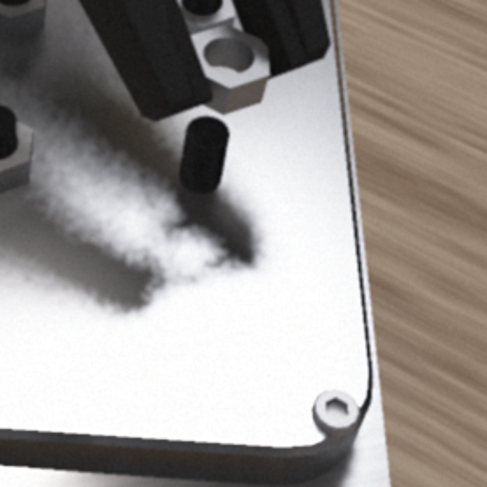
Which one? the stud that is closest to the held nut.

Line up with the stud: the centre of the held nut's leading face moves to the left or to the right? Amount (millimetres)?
0.7 mm left

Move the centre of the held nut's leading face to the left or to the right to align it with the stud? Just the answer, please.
Left

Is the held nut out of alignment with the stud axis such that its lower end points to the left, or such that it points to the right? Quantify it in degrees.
3° left

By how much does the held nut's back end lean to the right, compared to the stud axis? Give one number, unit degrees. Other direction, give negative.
+3

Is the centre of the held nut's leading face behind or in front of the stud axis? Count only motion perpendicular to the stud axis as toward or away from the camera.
In front

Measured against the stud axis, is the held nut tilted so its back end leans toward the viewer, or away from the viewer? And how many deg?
2° away

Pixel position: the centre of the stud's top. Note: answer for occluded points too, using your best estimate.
(208, 131)

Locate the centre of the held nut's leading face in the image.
(221, 84)

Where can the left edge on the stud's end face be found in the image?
(186, 127)

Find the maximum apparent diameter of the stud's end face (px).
45

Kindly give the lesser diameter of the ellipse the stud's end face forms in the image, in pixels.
33

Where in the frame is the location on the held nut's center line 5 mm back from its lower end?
(228, 55)

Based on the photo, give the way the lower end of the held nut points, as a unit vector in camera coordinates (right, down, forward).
[-0.04, 0.64, 0.77]

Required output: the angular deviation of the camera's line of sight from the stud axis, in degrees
41

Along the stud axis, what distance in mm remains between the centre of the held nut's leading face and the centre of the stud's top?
10.2 mm

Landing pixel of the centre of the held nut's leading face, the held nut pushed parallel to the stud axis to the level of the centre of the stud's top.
(212, 137)

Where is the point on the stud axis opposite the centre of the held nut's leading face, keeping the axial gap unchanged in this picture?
(216, 78)
